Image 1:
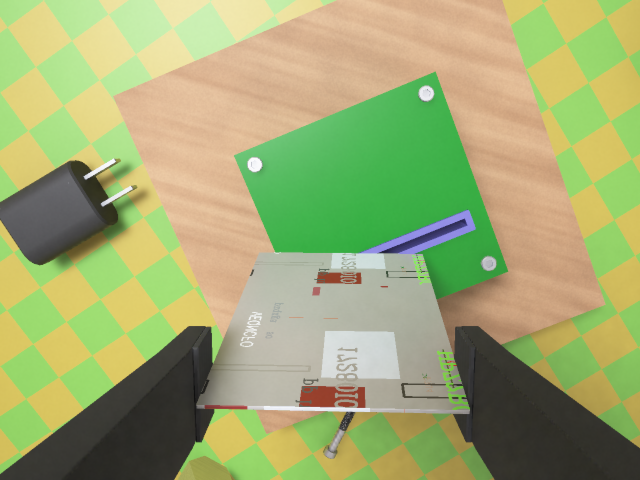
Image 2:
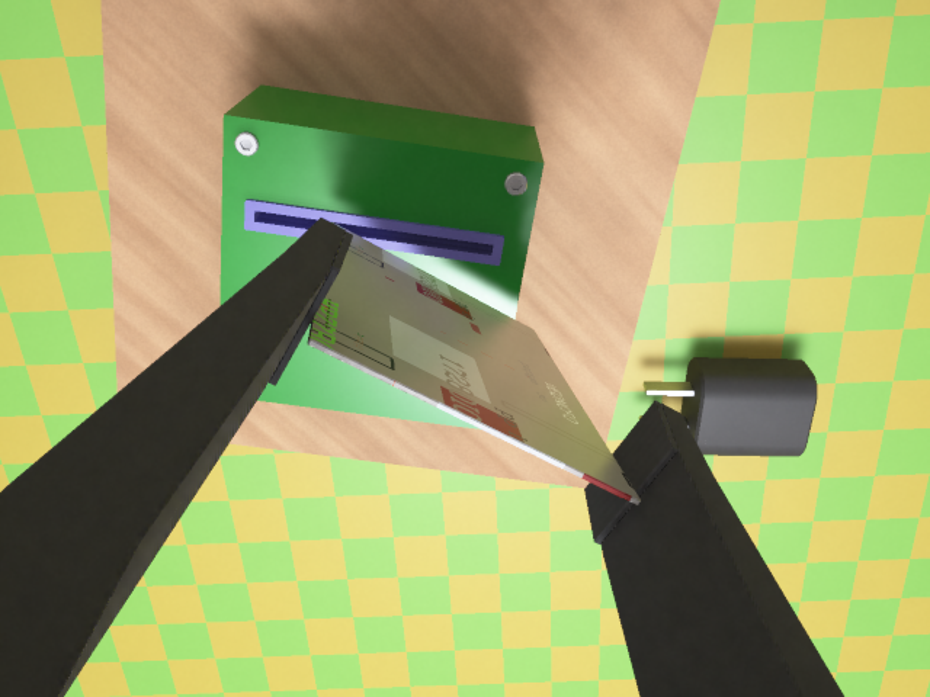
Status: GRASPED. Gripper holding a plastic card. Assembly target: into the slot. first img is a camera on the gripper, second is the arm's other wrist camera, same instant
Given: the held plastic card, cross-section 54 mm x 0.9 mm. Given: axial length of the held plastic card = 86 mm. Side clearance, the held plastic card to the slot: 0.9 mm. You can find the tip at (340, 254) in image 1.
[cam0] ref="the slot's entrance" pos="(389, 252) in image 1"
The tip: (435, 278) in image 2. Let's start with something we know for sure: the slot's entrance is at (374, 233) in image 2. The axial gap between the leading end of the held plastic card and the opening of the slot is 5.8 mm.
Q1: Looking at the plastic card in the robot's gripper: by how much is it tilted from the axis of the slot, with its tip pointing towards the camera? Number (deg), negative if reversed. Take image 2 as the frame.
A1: -9
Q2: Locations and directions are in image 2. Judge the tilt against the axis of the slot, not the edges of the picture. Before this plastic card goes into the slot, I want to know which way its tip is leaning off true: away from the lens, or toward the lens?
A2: Away from the lens
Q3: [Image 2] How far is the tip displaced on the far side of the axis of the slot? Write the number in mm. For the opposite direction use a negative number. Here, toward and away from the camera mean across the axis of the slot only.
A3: 5.5
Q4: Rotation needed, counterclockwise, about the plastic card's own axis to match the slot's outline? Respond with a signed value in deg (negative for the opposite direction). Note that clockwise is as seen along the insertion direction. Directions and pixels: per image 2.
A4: 22
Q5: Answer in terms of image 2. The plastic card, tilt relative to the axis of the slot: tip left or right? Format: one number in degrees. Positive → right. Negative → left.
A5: -5
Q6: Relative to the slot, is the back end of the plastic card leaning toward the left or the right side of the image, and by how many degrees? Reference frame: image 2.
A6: Toward the right side, 5 degrees
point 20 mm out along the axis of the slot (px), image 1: (395, 264)
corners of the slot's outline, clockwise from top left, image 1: (312, 279), (464, 218), (467, 225), (315, 286)
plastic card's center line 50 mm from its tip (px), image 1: (336, 324)
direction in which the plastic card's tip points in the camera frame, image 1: [0.04, -0.34, 0.94]
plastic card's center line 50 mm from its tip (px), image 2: (457, 346)
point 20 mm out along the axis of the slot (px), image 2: (364, 264)
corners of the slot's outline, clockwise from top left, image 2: (254, 210), (493, 245), (491, 255), (254, 221)
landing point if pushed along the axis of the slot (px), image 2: (436, 269)
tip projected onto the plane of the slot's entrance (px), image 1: (340, 251)
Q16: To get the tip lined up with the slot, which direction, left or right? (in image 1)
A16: right
